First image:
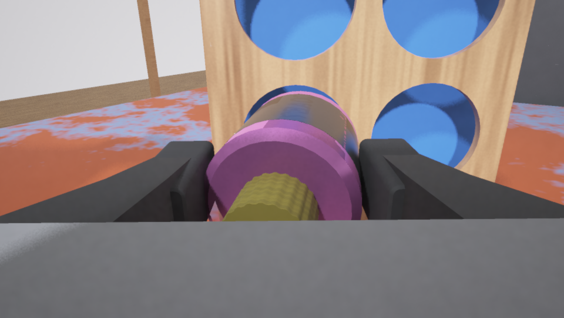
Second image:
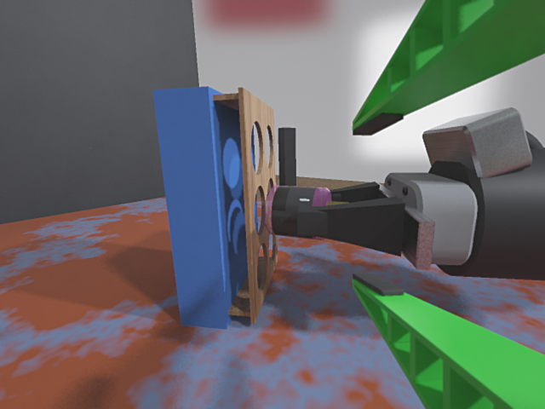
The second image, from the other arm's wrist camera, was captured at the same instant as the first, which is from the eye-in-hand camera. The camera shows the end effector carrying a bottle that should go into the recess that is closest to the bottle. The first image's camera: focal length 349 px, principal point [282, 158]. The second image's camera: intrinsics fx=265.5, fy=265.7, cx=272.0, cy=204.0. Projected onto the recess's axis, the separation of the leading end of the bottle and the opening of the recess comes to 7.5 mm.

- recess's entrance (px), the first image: [295, 139]
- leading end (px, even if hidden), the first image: [301, 145]
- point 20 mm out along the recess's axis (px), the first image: [297, 161]
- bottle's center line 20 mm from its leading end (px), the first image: [291, 172]
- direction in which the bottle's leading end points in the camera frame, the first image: [0.18, -0.38, 0.91]
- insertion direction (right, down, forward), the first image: [0.01, -0.36, 0.93]
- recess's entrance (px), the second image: [260, 210]
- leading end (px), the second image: [271, 209]
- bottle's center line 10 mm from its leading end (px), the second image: [285, 210]
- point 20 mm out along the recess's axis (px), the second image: [289, 211]
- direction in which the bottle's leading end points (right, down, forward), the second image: [-0.94, -0.07, 0.33]
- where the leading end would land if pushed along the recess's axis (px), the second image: [260, 209]
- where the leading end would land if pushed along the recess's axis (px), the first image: [300, 137]
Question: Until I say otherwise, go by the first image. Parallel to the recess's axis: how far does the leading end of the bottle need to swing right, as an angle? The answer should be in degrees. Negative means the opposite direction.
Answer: -10
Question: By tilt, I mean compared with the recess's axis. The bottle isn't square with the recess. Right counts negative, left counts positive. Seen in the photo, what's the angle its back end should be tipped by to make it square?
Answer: -10°
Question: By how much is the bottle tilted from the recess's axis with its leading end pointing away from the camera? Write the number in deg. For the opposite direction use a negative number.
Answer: 0
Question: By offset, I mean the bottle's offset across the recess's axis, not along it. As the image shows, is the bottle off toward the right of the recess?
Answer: Yes
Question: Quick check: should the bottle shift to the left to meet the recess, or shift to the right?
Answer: It should shift to the left.
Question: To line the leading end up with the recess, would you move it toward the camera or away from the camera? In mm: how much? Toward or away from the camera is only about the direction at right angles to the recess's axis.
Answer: 0 mm
